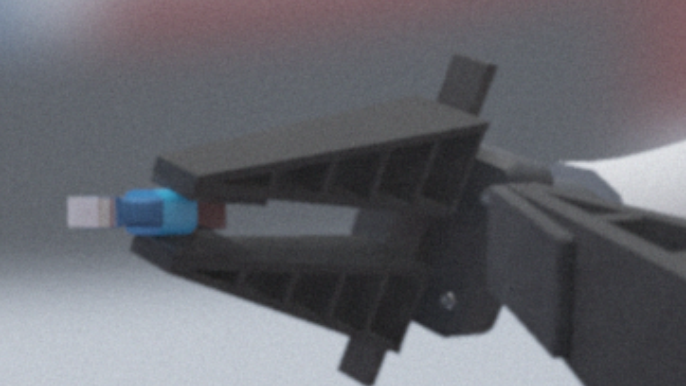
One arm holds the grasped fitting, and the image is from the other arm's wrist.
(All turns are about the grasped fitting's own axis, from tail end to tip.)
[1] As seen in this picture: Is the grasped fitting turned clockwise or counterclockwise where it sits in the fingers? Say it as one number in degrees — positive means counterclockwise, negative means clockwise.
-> 21
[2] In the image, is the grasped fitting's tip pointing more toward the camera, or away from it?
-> toward
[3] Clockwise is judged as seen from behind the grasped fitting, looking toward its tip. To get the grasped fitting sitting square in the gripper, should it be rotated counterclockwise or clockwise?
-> counterclockwise
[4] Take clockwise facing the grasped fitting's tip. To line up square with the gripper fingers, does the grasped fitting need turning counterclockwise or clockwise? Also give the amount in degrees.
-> 21 deg clockwise
